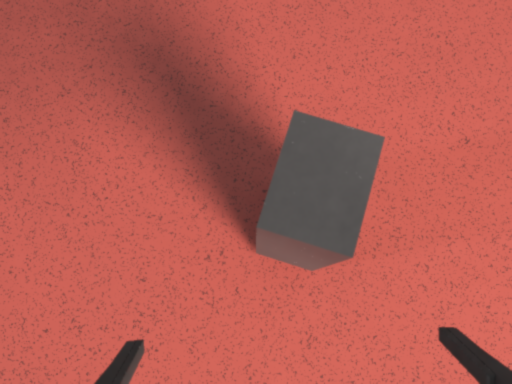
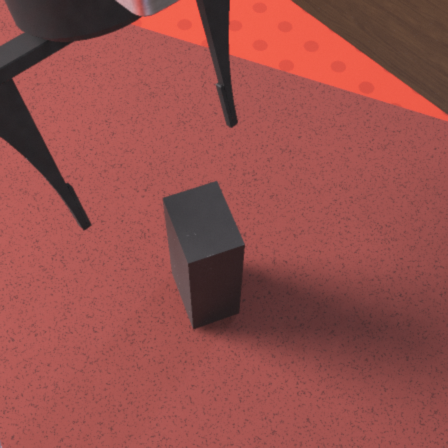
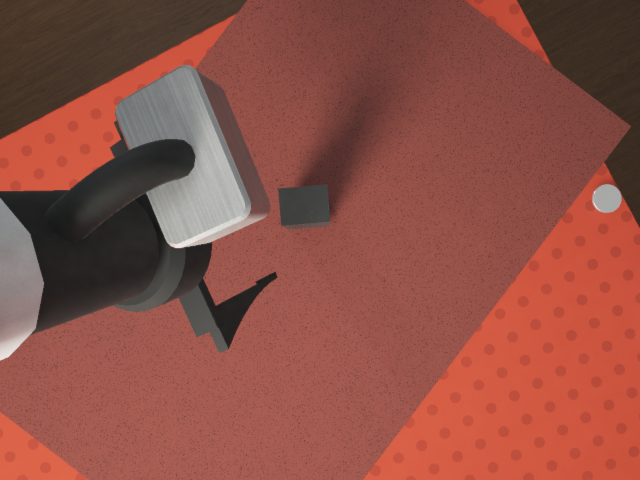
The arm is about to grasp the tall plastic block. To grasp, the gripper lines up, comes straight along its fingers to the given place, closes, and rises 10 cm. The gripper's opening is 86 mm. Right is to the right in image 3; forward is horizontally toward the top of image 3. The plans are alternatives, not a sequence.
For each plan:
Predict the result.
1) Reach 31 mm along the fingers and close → The fingers miss it, and close on air.
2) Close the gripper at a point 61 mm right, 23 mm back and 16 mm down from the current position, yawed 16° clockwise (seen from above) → A finger hits the tall plastic block on the way in.
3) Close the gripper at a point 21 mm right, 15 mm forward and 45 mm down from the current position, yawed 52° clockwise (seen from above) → It slips out as the fingers close.
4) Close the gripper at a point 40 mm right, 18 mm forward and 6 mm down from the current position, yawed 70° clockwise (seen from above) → It slips out as the fingers close.
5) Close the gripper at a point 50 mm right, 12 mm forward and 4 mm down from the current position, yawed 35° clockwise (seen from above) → It's held firmly, and lifts cleanly.
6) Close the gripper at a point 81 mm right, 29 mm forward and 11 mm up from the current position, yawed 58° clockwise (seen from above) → A finger catches its edge, and pushes it aside.
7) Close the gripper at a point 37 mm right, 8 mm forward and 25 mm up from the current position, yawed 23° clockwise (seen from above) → The fingers miss it, and close on air.
